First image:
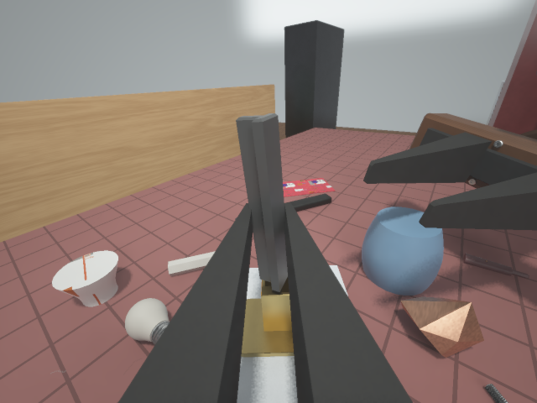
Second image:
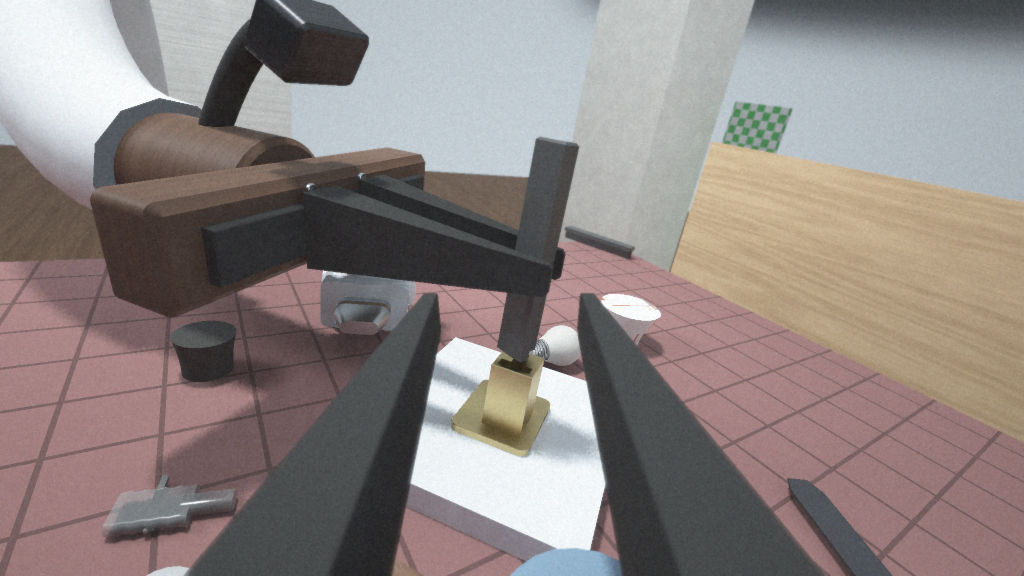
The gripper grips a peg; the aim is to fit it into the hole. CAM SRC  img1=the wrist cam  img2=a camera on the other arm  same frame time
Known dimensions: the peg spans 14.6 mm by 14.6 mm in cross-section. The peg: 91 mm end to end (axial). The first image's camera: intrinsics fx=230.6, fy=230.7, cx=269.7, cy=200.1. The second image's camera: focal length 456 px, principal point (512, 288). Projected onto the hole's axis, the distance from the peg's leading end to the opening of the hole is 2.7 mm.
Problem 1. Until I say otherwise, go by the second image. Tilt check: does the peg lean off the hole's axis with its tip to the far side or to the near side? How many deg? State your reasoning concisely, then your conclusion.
If it were straight, the peg would be seen about 60° from end-on
It's seen about 62° from end-on
Its rear end leans 62 - 60 = 2° to the far side, so its tip points to the near side
So: Near side, 2°

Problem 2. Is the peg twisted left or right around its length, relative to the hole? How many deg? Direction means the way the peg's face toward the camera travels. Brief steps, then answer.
Across its tip, its midline runs from (509, 346) to (529, 359)
Matched to the hole, that would run from (506, 348) to (532, 357)
So it's rolled about 25° left
So: Left, 25°

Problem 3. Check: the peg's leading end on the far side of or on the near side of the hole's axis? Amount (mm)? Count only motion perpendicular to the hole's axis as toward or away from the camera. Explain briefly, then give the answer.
The second image: tip at (519, 352), hole at (518, 360)
The first image: tip at (273, 280), hole at (277, 282)
Let g be the gap along the axis, d the offset away from the second image's camera, and s the offset to the right in the second image
s ≈ -0.5 mm
In the second image it looks 3.6 mm out along the axis: 0.86 g + 0.52 d = 3.6
In the first image it looks -2.3 mm across the axis (right is positive): -0.97 d - 0.23 s = -2.3
Solving: g = 2.7 mm, d = 2.5 mm
So: Far side, 2.5 mm
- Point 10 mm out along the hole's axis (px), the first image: (276, 269)
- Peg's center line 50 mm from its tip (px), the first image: (264, 205)
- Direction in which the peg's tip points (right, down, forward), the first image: [0.09, 0.88, 0.46]
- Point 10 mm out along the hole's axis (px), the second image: (522, 341)
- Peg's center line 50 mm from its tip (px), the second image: (541, 245)
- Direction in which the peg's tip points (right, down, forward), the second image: [-0.18, 0.92, 0.34]
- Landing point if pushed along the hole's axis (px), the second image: (518, 357)
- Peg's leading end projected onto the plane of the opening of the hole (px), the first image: (273, 283)

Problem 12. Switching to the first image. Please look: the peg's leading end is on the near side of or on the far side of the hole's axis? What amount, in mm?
Near side, 1.0 mm
